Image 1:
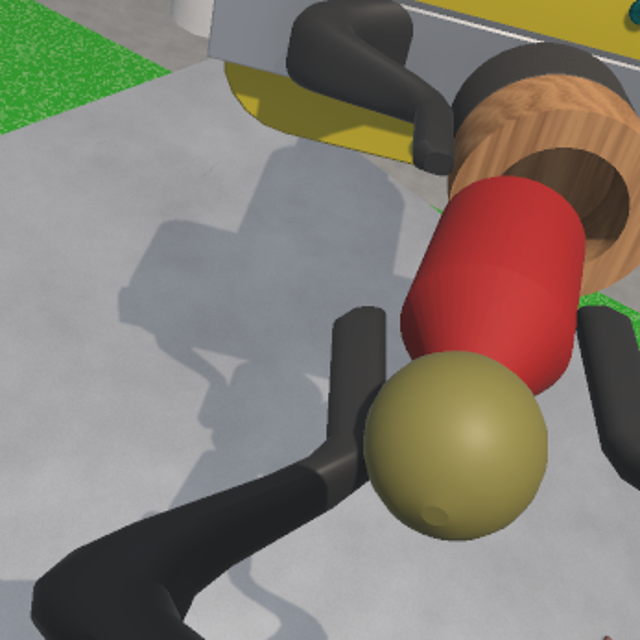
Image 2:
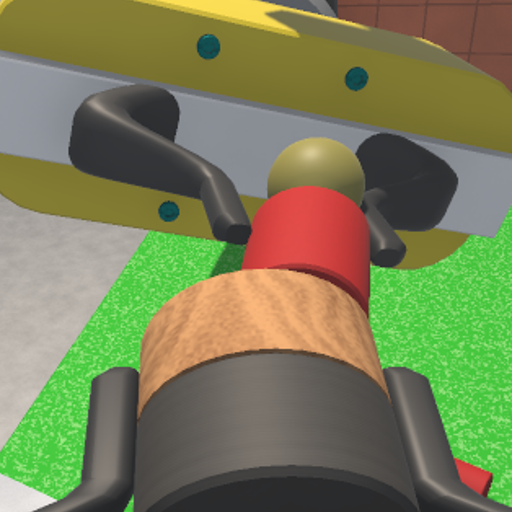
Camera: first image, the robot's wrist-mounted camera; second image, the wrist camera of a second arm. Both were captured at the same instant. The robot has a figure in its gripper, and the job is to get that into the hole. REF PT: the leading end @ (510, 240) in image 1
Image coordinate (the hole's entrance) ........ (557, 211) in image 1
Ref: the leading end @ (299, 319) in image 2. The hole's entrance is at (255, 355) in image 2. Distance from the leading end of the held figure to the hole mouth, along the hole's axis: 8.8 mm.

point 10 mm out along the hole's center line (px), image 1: (566, 247)
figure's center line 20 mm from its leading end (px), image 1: (487, 325)
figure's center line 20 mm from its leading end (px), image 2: (308, 245)
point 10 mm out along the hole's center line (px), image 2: (250, 306)
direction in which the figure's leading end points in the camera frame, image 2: [-0.21, 0.65, -0.73]
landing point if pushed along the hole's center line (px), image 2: (306, 362)
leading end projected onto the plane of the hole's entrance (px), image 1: (506, 209)
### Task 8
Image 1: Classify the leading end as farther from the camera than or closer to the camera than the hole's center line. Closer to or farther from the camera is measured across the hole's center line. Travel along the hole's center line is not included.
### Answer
closer
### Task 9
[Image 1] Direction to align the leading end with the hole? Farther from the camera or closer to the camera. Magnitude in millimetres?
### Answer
2.1 mm farther
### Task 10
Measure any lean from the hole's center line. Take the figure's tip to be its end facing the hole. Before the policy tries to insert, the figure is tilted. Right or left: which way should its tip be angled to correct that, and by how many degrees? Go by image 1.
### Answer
Left, 12 degrees
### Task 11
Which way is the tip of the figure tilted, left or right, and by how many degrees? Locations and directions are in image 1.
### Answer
Right, 12 degrees
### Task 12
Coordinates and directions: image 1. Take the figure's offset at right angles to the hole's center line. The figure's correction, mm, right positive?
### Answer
7.5 mm
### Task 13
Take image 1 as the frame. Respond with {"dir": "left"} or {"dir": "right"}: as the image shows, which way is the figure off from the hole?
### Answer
{"dir": "left"}
